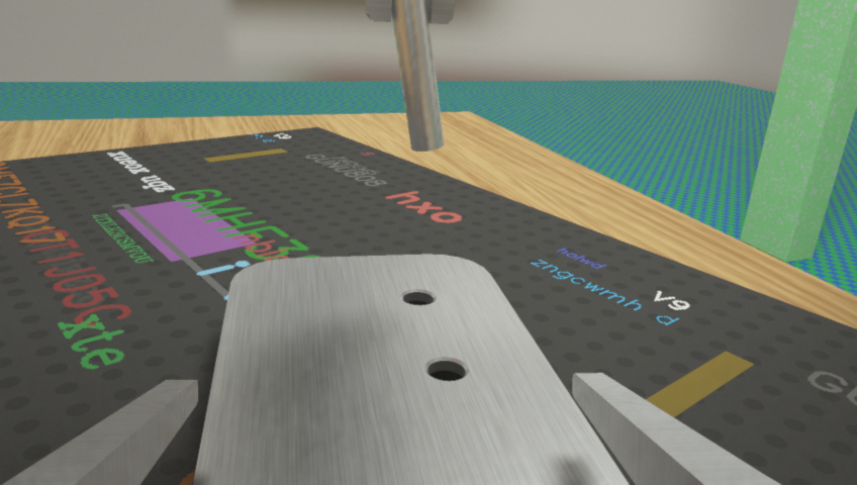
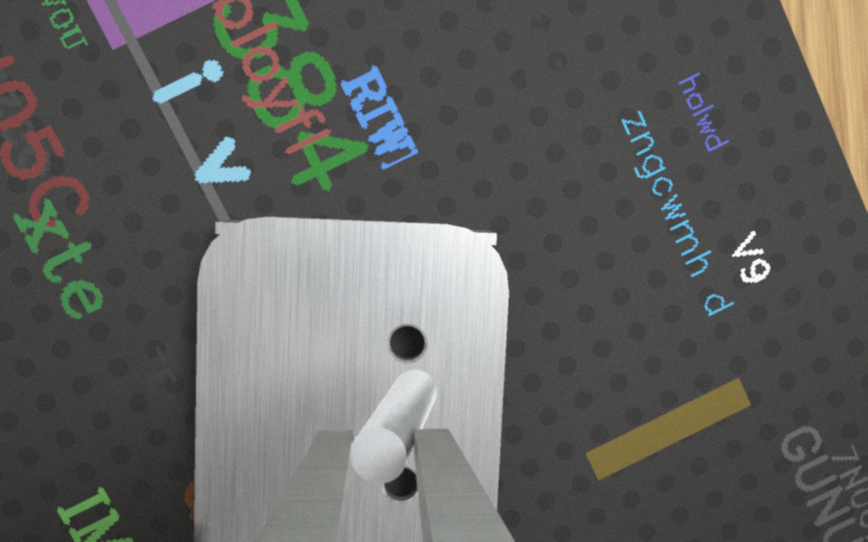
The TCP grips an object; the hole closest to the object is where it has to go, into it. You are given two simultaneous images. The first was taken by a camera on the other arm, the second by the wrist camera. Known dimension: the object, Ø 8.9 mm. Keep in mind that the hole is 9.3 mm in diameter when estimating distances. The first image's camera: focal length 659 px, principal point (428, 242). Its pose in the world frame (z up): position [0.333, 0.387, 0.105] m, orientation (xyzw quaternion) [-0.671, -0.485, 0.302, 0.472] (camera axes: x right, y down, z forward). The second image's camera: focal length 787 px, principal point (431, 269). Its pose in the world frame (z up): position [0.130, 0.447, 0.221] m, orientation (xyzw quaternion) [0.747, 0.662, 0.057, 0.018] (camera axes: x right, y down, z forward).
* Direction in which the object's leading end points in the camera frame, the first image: [0.13, 0.90, 0.41]
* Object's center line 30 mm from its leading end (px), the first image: (412, 30)
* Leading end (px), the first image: (427, 146)
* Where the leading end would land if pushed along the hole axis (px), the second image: (408, 346)
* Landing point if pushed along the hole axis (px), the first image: (419, 298)
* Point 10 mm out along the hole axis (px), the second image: (408, 351)
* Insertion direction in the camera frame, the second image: [-0.06, -0.10, 0.99]
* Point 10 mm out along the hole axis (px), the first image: (420, 265)

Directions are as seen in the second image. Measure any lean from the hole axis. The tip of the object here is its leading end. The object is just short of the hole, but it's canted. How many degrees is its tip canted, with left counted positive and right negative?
-11°

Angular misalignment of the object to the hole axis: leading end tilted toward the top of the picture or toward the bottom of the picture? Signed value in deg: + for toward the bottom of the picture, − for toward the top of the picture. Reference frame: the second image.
0
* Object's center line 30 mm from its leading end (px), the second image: (389, 436)
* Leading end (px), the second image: (415, 390)

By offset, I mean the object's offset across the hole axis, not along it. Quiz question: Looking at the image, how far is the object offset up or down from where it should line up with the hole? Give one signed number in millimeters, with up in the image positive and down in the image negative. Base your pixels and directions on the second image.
-1 mm

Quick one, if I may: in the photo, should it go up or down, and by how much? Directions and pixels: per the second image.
Up, 1 mm
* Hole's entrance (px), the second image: (407, 343)
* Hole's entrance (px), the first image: (418, 297)
